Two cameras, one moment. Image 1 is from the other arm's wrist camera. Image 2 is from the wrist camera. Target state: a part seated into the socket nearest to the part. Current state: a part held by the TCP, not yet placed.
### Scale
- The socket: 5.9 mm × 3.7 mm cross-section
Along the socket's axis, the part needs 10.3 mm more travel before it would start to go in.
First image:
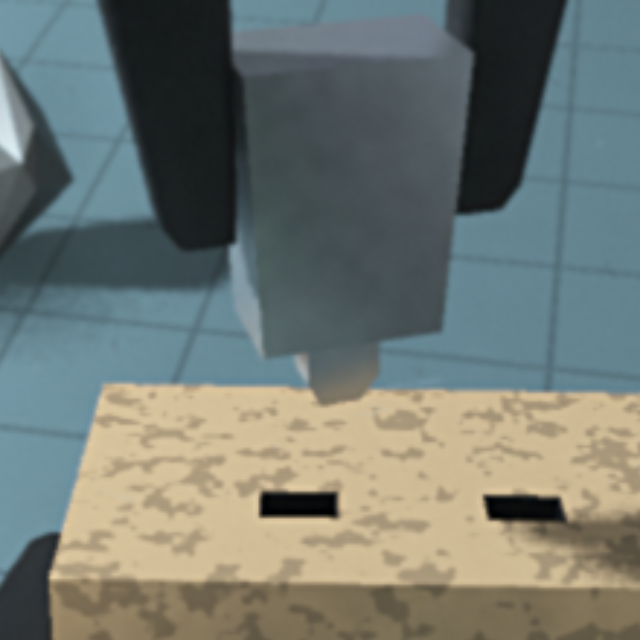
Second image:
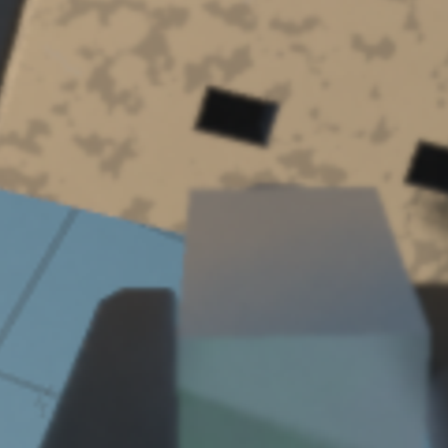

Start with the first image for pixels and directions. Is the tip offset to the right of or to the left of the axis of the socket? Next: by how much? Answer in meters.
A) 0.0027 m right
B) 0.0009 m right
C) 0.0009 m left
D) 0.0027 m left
A

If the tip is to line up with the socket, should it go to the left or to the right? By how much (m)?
left, 0.0027 m

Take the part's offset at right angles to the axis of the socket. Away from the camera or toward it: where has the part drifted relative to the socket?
Toward it

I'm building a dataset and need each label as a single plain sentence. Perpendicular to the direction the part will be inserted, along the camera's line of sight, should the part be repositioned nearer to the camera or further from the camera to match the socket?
It should be repositioned further from the camera.

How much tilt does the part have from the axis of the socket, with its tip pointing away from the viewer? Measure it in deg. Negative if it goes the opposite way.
+4

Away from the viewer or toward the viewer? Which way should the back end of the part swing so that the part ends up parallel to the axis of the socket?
away

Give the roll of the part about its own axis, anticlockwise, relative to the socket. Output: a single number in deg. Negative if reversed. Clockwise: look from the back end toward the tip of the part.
+17

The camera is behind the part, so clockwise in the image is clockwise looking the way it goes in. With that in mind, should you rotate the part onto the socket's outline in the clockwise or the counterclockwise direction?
Rotate it in the clockwise direction.
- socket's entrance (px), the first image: [298, 504]
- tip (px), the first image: [336, 397]
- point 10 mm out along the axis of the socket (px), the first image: [301, 390]
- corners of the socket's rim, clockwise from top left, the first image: [262, 491], [335, 492], [336, 517], [260, 516]
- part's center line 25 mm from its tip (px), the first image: [338, 77]
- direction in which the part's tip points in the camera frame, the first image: [0.00, 0.87, 0.49]
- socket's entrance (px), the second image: [237, 117]
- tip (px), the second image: [276, 194]
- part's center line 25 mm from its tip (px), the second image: [299, 377]
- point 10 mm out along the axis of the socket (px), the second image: [248, 166]
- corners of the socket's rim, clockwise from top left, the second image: [208, 86], [279, 105], [265, 146], [194, 129]
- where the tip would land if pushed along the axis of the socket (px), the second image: [263, 141]
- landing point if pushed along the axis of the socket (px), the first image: [333, 514]

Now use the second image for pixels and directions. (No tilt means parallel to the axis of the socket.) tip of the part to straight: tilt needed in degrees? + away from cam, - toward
+3°

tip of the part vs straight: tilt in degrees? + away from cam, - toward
-3°

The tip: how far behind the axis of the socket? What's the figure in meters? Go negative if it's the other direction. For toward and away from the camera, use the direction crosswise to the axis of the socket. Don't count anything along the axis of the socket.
+0.0026

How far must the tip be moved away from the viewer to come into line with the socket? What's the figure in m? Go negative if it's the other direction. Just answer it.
-0.0026
